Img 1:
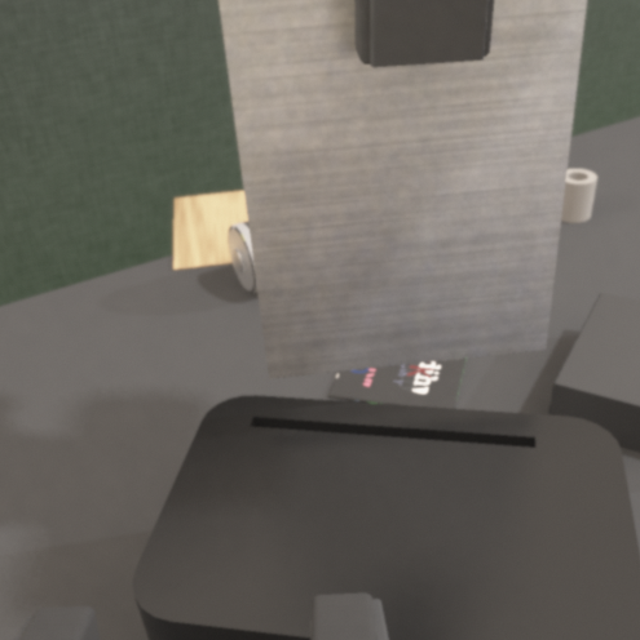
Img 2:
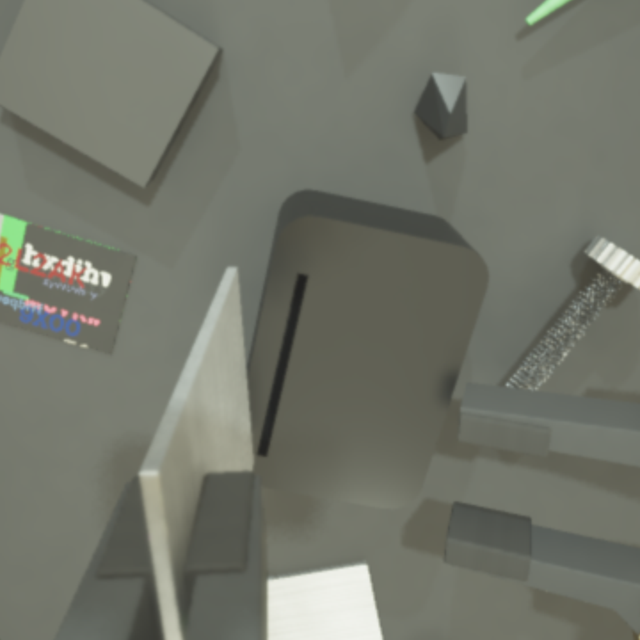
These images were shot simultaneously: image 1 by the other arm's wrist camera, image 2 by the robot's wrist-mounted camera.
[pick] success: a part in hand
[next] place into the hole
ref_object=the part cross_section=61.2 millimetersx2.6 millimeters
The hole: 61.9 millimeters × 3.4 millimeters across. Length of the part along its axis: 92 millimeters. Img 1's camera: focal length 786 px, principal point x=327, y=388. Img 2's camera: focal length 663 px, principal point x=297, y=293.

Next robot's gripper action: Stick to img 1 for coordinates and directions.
Swing the part's rear end 2° to the near side, pivoting on its leading end. Turn it 15° clockwise, as seen from its rear end. Shift the part 3.8 mm left and 11.7 mm to the near side. Then push it straight in.
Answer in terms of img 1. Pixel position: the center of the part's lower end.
x=407, y=361
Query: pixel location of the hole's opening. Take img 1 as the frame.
x=389, y=431
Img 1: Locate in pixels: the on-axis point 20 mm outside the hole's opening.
x=389, y=357
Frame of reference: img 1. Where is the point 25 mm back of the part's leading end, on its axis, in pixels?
x=406, y=259
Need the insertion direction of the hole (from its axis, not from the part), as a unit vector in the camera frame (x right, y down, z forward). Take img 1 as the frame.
[0.05, 0.78, 0.62]
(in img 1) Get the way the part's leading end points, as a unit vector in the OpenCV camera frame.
[0.07, 0.81, 0.59]
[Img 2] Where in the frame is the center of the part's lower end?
x=241, y=369
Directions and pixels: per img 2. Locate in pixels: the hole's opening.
x=281, y=369
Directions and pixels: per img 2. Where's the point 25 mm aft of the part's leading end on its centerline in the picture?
x=229, y=415
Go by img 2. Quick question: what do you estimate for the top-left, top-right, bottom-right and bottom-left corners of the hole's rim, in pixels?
x=297, y=272, x=308, y=275, x=266, y=457, x=256, y=455
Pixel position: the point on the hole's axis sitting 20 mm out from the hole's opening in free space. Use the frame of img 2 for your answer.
x=280, y=402
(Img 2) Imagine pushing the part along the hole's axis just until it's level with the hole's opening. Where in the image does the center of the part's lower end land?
x=243, y=354
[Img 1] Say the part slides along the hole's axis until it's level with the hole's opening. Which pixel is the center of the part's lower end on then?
x=406, y=397
